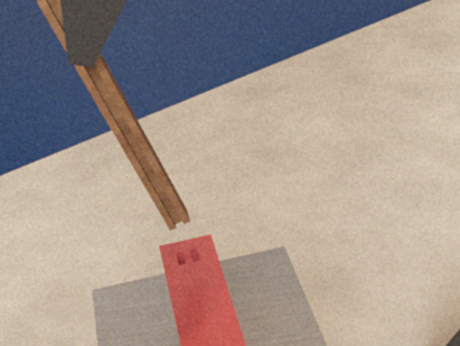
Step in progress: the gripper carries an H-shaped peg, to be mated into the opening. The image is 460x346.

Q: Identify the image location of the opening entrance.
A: (188, 256)
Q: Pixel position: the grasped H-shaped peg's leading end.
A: (178, 220)
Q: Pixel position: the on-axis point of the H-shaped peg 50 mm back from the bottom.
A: (107, 94)
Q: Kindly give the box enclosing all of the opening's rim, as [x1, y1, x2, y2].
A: [175, 248, 200, 264]
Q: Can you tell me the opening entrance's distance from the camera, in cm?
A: 29.7 cm
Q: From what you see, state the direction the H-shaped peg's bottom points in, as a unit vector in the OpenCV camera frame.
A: [0.34, 0.67, 0.65]
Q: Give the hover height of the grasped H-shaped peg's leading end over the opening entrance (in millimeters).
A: 15.8 mm
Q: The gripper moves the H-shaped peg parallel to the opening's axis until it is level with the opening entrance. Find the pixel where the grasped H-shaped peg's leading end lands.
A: (187, 258)
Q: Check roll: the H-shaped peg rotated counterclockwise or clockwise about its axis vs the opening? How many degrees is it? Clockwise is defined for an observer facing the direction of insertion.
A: clockwise, 1°
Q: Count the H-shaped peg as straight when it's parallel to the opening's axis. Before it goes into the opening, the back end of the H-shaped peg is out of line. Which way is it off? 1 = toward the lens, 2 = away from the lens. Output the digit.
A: 1
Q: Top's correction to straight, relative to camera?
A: 2° away from the camera.
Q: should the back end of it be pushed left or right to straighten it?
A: right
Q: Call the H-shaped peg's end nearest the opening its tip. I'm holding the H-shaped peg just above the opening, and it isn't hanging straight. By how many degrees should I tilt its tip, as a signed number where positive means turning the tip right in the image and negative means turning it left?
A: -14°
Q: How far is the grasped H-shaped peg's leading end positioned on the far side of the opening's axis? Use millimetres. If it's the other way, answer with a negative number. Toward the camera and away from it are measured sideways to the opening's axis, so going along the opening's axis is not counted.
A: -1.1
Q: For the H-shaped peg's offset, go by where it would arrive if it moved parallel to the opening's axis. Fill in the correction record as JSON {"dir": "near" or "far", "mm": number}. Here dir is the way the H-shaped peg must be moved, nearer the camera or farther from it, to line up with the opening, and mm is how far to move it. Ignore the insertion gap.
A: {"dir": "far", "mm": 1.1}
